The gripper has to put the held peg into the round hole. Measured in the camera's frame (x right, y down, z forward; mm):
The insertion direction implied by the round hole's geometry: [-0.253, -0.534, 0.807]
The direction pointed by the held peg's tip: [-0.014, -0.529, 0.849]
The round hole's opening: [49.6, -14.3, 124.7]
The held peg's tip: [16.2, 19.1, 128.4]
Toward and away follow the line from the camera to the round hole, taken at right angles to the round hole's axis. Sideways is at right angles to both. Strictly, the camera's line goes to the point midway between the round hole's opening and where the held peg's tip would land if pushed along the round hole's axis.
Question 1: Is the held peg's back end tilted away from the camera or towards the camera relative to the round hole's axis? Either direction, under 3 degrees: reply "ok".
towards

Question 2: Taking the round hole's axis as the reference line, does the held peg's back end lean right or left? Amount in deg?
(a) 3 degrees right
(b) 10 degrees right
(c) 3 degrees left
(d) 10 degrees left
d

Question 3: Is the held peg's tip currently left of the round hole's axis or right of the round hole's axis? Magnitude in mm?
46.9 mm left
